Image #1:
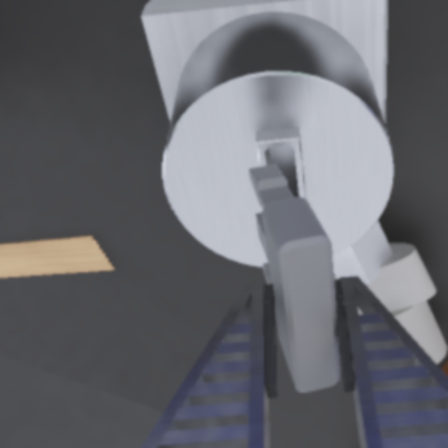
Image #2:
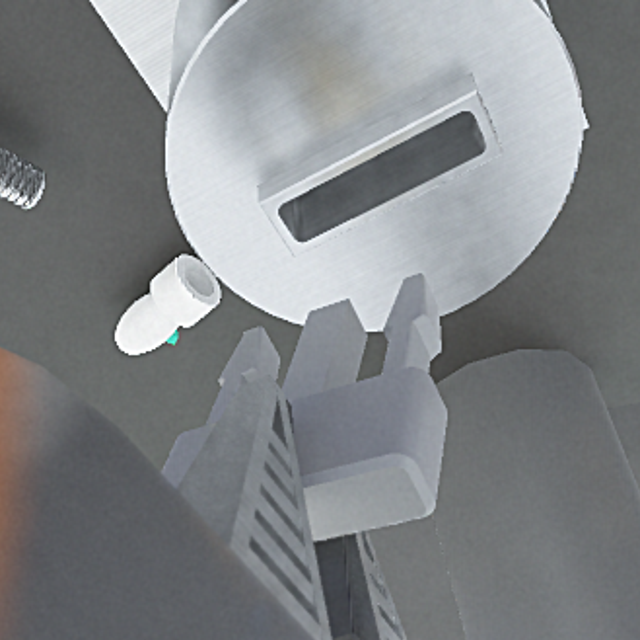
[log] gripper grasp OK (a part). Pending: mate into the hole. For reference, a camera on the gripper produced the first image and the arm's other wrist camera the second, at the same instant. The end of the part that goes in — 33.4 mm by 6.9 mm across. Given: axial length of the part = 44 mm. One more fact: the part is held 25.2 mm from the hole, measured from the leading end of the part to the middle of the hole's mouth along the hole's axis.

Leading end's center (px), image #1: x=269, y=221
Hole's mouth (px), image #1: x=285, y=198
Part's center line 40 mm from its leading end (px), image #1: x=308, y=312
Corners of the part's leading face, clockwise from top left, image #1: x=248, y=168, x=276, y=163, x=288, y=268, x=263, y=273
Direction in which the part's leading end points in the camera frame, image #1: [-0.25, -0.57, 0.78]
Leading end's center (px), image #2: x=338, y=321
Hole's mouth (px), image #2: x=380, y=179
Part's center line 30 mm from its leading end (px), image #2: x=300, y=446
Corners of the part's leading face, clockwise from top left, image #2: x=243, y=331, x=422, y=272, x=440, y=311, x=263, y=366
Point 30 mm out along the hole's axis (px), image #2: x=403, y=290
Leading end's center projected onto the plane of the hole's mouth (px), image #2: x=326, y=228
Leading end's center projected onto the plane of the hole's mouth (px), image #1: x=268, y=165
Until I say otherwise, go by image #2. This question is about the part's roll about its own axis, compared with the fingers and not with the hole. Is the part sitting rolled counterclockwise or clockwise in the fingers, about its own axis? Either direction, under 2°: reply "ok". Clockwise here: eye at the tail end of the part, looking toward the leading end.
ok
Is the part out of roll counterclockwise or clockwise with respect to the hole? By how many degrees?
Clockwise, 2°
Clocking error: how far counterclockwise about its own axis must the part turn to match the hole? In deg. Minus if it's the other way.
2
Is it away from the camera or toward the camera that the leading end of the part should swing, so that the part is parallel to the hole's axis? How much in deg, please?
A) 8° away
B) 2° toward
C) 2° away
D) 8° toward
D
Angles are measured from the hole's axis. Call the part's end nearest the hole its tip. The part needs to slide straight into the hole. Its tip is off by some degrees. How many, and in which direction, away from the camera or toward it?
8 degrees, away from the camera.
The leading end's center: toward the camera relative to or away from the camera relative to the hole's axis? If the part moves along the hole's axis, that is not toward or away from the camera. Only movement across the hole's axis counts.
Away
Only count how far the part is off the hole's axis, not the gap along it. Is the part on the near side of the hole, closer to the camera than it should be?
No
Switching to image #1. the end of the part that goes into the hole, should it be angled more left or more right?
right
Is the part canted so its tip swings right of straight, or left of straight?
Left
